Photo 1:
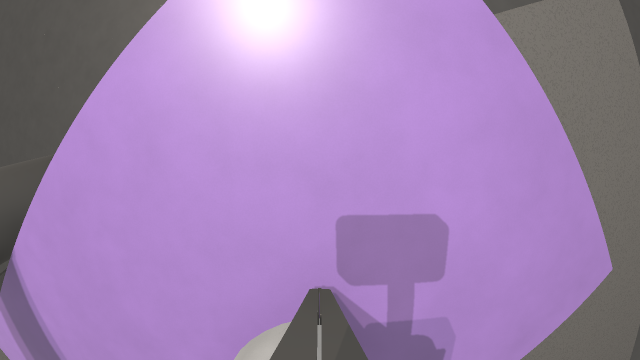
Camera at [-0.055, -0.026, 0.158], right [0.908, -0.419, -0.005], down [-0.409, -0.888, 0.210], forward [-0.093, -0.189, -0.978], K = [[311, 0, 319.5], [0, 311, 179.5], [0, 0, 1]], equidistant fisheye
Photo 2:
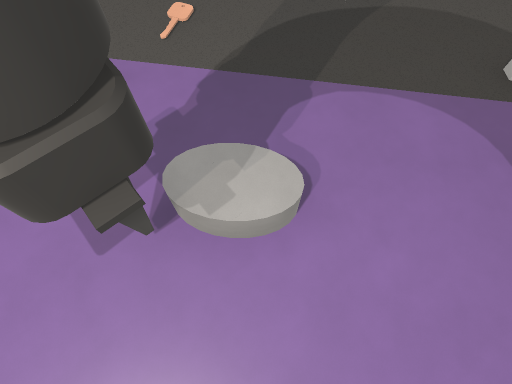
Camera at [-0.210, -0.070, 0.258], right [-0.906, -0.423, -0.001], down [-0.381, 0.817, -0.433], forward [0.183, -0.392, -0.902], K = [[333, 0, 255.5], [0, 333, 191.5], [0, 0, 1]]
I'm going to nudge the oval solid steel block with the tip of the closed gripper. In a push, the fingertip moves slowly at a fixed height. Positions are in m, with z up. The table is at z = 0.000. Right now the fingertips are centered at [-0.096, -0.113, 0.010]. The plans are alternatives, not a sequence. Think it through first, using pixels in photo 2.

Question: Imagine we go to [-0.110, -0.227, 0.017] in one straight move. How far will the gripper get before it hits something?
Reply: Path of the gripper's tip: [147, 228] to [229, 122]
Height above the table: 0.010 m to 0.017 m
After 0.022 m, a finger hits the oval solid steel block at [167, 194].
Answer: About 0.022 m

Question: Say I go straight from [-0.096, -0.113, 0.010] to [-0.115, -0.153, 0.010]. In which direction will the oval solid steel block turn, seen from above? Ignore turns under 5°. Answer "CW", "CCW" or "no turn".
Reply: Center of mass: [234, 191]
Path: [147, 228] to [193, 195]
Looking along the push, its line passes 0.022 m left of the center of mass.
Pushing on the left turns it clockwise.
Answer: CW

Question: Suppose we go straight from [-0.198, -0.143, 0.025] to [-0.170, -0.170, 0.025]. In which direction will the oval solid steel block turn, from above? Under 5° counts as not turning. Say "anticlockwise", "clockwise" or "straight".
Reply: Center of mass: [234, 191]
Path: [283, 241] to [264, 197]
Looking along the push, its line passes 0.019 m right of the center of mass.
Pushing on the right turns it counterclockwise.
Answer: anticlockwise

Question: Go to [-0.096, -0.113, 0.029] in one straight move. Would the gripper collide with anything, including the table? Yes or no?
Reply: Path of the gripper's tip: [147, 228] to [139, 219]
Height above the table: 0.010 m to 0.029 m
Nothing is in the way.
Answer: No

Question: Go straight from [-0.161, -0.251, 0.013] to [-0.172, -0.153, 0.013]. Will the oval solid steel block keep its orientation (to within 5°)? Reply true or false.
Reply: Center of mass: [234, 191]
Path: [291, 124] to [256, 221]
Looking along the push, its line passes 0.024 m left of the center of mass.
Pushing on the left turns it clockwise.
Answer: false

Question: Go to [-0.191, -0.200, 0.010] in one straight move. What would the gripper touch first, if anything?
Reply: Path of the gripper's tip: [147, 228] to [301, 183]
Height above the table: 0.010 m to 0.010 m
After 0.022 m, a finger hits the oval solid steel block at [167, 195].
Answer: The oval solid steel block
